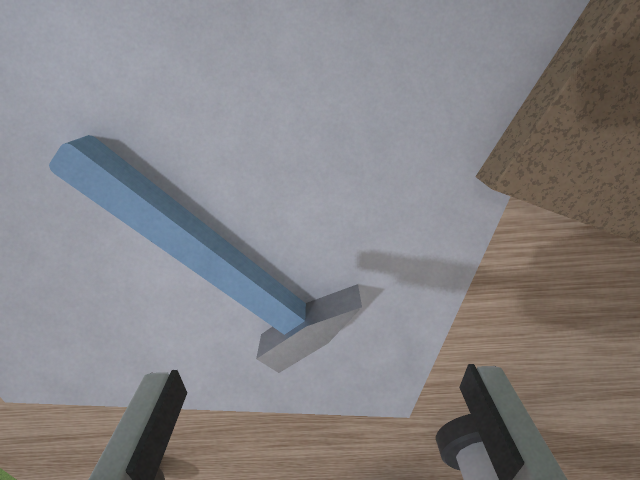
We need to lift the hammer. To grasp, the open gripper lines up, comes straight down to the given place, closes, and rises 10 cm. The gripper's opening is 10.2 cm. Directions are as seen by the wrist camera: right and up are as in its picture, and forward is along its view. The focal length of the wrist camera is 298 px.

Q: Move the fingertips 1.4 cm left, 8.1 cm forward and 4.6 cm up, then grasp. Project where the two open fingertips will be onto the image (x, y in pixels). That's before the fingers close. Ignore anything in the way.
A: (219, 248) and (379, 245)

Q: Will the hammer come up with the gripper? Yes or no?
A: No
